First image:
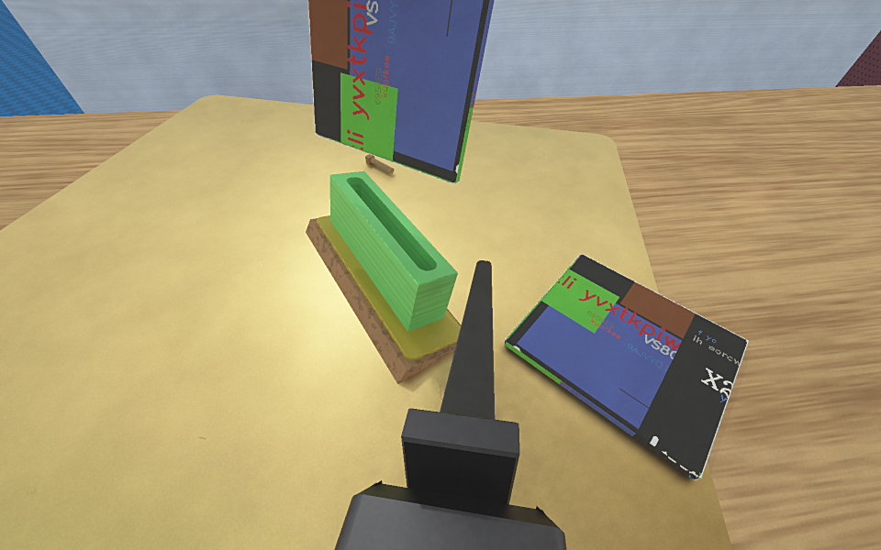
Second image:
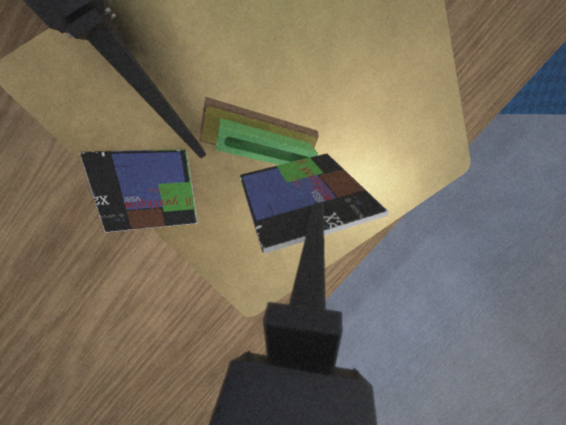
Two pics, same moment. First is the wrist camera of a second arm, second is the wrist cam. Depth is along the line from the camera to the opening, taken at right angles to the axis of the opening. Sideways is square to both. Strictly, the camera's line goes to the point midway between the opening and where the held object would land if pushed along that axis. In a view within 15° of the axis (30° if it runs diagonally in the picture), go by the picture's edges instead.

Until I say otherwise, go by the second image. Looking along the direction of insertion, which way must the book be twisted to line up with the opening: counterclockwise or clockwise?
clockwise
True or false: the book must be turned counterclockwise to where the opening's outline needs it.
False
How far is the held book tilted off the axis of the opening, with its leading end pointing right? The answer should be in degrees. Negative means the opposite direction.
-4.0
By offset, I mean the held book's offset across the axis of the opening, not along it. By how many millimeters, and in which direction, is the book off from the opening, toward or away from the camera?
6.7 mm away from the camera
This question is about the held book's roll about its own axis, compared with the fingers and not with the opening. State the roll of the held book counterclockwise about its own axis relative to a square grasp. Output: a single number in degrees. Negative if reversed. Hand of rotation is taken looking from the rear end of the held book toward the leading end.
7.3
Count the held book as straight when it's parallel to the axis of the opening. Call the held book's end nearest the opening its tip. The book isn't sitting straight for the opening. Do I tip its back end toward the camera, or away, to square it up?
Toward
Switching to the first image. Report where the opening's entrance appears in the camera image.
(386, 217)
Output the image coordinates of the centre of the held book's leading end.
(382, 157)
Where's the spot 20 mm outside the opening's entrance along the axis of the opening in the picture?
(390, 185)
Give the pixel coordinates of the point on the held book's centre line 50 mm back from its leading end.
(389, 43)
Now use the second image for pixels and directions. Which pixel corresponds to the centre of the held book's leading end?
(285, 165)
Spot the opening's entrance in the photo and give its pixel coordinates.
(269, 152)
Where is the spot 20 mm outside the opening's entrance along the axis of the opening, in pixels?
(272, 159)
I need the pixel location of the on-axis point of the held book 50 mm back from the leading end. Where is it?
(302, 193)
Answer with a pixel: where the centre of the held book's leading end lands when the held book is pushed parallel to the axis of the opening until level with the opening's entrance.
(279, 154)
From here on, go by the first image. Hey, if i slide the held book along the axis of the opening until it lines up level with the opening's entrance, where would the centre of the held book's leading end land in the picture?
(377, 207)
